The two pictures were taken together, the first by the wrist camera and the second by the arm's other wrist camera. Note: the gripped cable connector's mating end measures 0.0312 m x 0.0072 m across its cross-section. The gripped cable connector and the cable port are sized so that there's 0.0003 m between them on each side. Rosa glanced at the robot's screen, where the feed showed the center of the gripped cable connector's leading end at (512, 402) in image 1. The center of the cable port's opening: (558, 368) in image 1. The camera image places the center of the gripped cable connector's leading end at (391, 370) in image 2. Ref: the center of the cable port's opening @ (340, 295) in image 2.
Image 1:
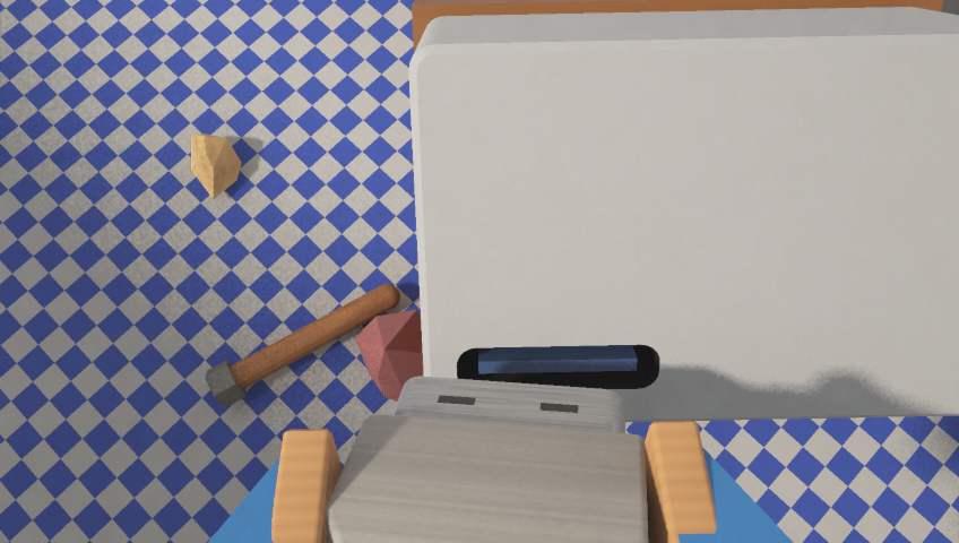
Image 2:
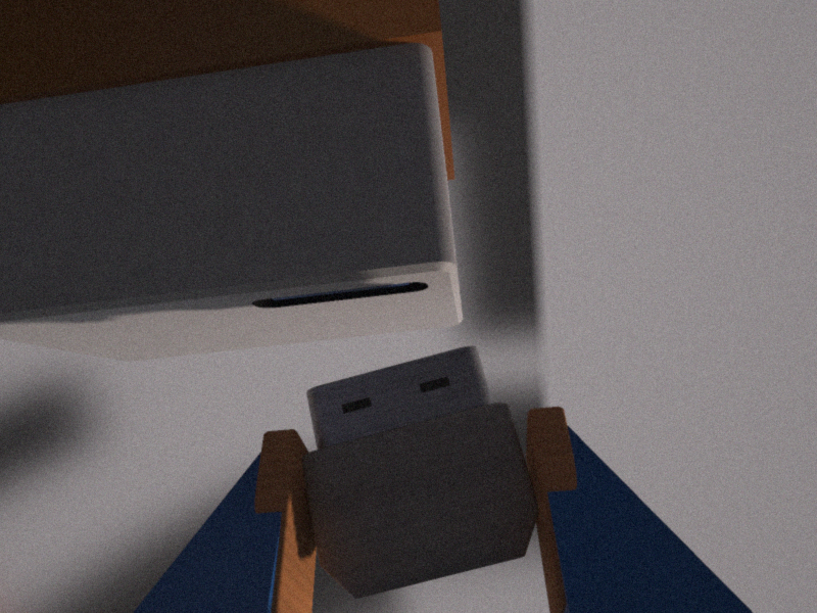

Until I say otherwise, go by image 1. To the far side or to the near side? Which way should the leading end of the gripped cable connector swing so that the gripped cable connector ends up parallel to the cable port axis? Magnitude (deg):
5 deg to the far side

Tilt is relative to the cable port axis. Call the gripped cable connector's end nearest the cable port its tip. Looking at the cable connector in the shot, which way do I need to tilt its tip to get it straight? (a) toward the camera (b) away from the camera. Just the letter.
b

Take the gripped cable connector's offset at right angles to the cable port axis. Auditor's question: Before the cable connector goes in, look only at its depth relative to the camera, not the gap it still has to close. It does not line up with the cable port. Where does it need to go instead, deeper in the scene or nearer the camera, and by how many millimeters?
Deeper in the scene, 3.4 mm

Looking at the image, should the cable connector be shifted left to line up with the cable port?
No

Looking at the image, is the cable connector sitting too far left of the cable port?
Yes

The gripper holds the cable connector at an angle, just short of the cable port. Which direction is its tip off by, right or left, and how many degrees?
Right, 10 degrees

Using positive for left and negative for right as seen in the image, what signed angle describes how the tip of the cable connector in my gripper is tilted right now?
-10°
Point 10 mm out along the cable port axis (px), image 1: (564, 401)
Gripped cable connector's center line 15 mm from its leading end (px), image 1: (498, 475)
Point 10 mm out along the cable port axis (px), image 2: (344, 350)
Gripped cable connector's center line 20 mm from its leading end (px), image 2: (418, 483)
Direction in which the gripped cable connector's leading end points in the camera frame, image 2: [-0.24, -0.92, 0.31]
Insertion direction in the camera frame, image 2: [-0.09, -0.98, 0.20]
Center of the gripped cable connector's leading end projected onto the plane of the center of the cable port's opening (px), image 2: (385, 293)
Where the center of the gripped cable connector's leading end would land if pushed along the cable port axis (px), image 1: (508, 355)

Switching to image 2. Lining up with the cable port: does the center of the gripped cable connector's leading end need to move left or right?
Left

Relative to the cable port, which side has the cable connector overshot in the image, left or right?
Right
